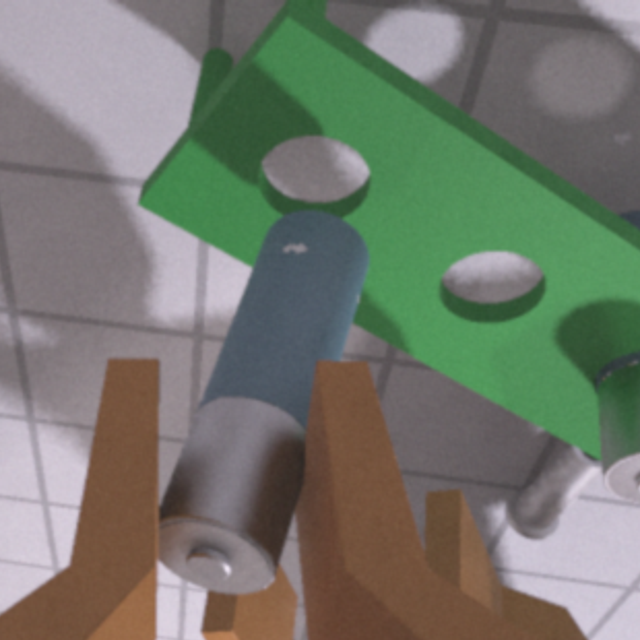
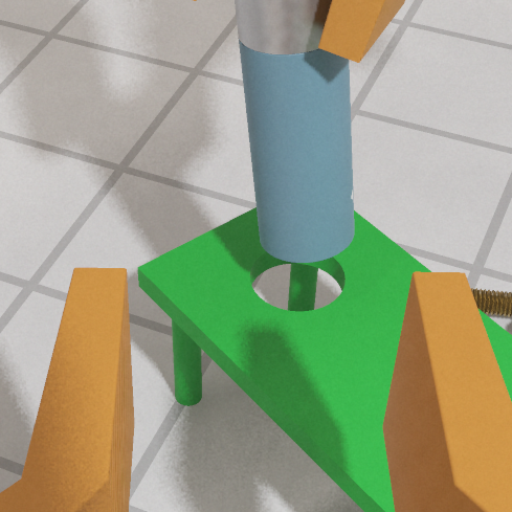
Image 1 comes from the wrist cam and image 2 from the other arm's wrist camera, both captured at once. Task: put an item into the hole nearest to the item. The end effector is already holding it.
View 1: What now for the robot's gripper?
Tilt the item's back end 8° right and 4° farther from the camera, pivoting on its leading end. Shift the item 1.5 mm left and 2.1 mm closer to the camera. Then push it straight in.
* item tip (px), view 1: (316, 252)
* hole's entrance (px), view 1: (313, 181)
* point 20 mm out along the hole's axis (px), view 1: (299, 290)
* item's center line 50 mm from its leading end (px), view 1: (210, 559)
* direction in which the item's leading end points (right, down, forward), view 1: [0.30, -0.78, 0.55]
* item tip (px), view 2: (306, 236)
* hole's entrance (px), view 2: (297, 277)
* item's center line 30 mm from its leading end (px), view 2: (294, 50)
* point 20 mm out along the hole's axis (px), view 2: (305, 178)
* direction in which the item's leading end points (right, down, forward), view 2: [0.12, 0.71, 0.69]
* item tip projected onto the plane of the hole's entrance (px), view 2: (302, 288)
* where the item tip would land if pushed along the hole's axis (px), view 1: (323, 194)
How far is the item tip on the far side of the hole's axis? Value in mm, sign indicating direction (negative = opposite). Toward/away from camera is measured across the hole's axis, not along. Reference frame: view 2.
-2.4
